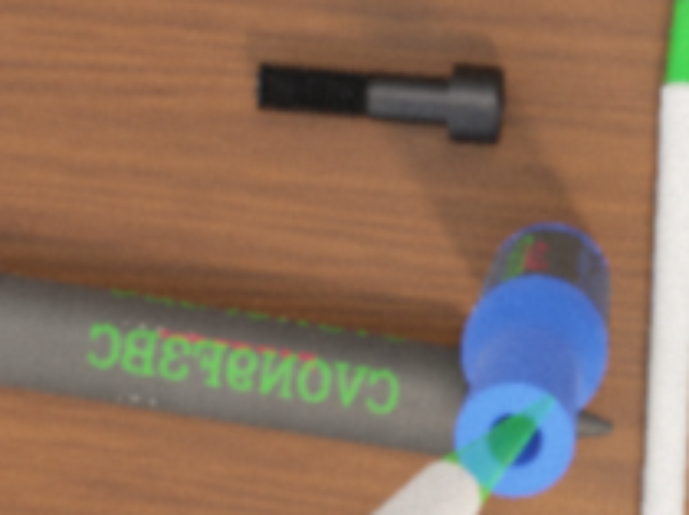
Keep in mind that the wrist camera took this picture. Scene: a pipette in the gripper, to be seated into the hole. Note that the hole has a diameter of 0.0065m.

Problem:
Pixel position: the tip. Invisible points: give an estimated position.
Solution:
[549, 399]

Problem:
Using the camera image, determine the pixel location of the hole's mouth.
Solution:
[514, 440]

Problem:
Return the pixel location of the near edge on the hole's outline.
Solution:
[519, 413]

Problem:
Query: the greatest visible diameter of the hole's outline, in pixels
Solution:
57 px

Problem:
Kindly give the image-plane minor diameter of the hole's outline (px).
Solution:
55 px

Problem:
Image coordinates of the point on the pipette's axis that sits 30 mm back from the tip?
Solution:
[439, 502]

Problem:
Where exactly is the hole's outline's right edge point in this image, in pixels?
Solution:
[542, 445]

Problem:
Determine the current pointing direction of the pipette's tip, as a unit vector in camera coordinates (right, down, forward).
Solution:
[0.31, -0.32, 0.89]

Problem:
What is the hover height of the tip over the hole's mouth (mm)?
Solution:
4.9 mm

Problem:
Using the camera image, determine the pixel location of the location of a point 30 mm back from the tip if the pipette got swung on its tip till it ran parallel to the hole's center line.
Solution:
[534, 484]

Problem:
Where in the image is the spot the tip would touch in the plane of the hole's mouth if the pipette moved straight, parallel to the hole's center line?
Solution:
[551, 388]

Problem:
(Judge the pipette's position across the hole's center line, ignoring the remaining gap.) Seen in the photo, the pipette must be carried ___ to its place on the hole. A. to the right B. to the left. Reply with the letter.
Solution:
B

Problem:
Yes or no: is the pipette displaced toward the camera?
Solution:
Yes

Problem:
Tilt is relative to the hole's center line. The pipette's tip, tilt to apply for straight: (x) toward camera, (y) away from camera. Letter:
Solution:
y

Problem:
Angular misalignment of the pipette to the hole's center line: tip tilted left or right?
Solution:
right

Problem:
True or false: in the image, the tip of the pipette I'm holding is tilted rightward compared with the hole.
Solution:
True
